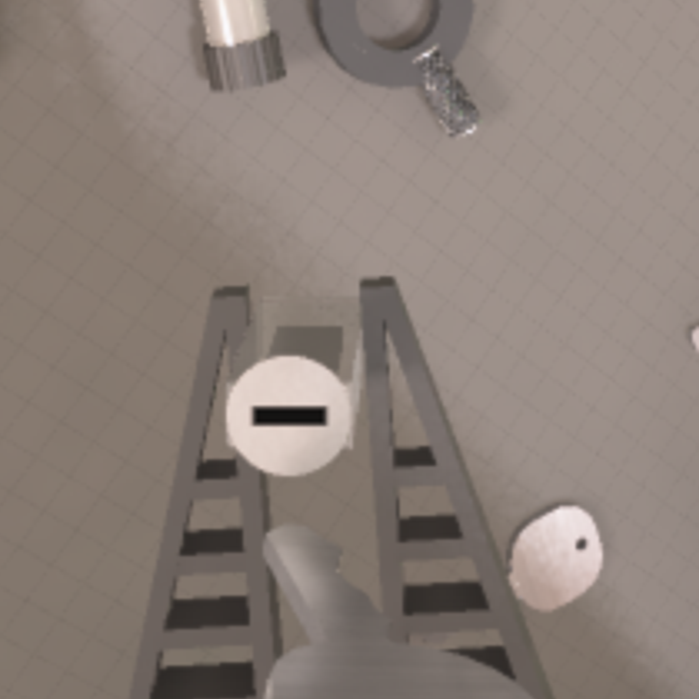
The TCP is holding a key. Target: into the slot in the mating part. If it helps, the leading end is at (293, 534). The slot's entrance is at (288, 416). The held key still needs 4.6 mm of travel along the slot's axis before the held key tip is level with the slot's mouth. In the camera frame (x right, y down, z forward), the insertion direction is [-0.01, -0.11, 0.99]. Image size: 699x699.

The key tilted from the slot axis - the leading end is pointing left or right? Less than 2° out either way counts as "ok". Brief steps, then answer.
Leading end at (293, 534)
30 mm back along its center line: (377, 669)
If it were straight, that would be at (260, 691)
The difference has a component of 110.3 px right
At about 10.6 px/mm, that's 110.3 / 10.6 = 10.4 mm
Its rear end leans asin(10.4 / 30) = 20° that way, so its leading end points left
Answer: Left

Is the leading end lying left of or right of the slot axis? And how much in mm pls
Right, 3.7 mm

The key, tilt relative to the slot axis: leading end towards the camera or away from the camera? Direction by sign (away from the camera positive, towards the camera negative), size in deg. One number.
7

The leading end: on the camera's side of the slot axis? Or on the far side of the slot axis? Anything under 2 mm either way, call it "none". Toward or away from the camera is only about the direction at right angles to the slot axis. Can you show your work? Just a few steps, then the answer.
Leading end at (293, 534), slot at (288, 416)
Gap along the axis ≈ 4.6 mm
Pushed straight in, it lands at (297, 515)
Its miss has a component of 95.2 px away from the camera
Scale that way ≈ 8.1 px/mm
Offset = 95.2 / 8.1 = 11.8 mm
Answer: Far side

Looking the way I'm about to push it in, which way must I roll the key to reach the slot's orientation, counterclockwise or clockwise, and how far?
Counterclockwise, 14°.
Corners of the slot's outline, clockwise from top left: (250, 405), (327, 405), (327, 426), (250, 426)
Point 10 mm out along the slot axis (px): (279, 452)
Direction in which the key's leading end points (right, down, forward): [-0.37, -0.08, 0.93]
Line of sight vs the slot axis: 23°
